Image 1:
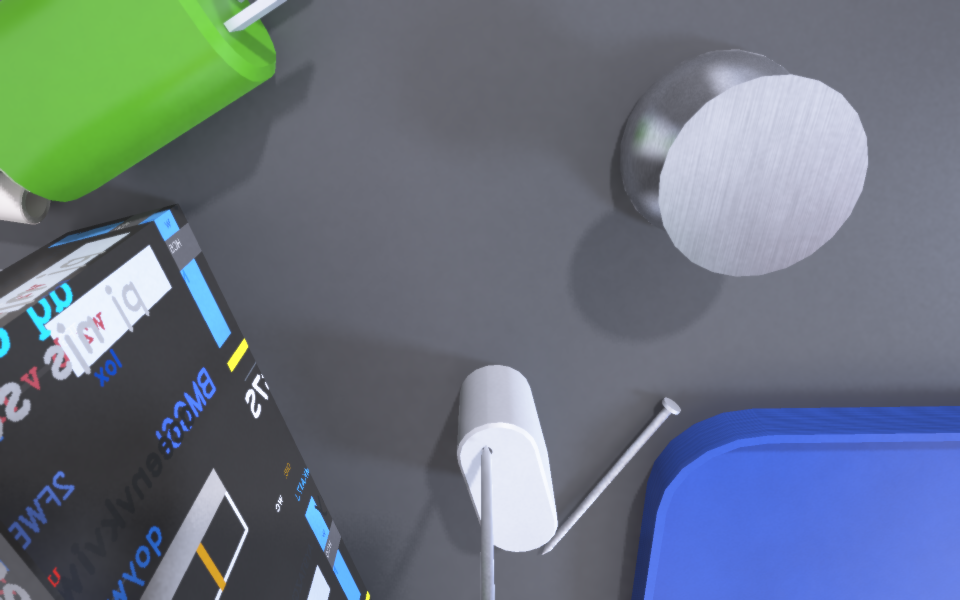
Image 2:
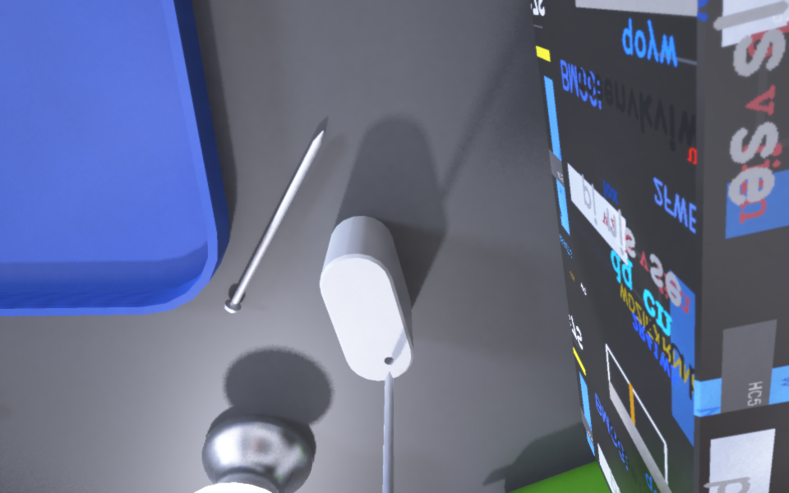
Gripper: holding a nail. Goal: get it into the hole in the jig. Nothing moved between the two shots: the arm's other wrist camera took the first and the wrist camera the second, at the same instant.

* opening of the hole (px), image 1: (486, 451)
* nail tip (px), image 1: (486, 445)
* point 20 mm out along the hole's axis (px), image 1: (487, 520)
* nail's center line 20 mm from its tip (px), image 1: (486, 516)
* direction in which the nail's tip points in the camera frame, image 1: [0.00, -0.46, 0.89]
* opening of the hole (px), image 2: (389, 360)
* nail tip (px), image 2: (389, 371)
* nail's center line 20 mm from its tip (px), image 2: (388, 427)
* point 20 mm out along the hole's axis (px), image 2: (388, 416)
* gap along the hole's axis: 1.2 mm
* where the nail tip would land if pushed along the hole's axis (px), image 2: (389, 368)
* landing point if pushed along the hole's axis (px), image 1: (486, 442)
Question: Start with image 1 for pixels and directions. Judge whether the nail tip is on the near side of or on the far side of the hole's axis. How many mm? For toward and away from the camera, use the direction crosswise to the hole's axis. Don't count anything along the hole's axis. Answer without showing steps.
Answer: 2.7 mm to the near side
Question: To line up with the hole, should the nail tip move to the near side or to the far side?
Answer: far side
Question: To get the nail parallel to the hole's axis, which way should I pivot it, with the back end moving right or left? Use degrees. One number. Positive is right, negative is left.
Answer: 0
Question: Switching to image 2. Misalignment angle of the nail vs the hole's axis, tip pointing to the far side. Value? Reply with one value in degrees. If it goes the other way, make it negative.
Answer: +1
